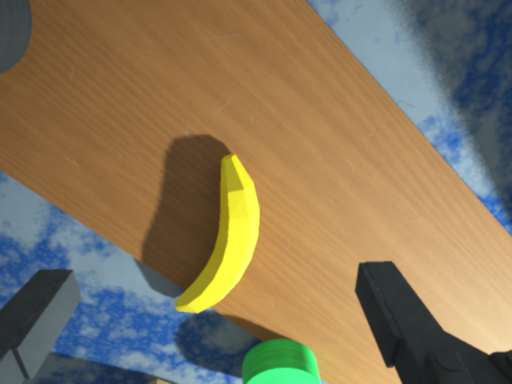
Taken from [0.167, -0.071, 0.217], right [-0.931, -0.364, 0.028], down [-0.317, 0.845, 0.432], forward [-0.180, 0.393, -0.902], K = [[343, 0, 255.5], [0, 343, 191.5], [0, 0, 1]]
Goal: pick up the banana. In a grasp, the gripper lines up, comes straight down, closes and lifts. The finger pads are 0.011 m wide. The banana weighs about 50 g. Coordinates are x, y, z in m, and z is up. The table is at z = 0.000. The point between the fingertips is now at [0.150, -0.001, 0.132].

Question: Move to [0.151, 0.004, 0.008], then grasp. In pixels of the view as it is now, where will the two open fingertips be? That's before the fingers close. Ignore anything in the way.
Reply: [159, 159] and [294, 157]

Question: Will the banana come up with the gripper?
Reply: No

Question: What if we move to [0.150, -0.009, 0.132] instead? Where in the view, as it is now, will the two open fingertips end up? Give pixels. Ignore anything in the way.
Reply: [82, 266] and [367, 259]

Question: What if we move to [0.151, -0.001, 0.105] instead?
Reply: [106, 236] and [334, 231]
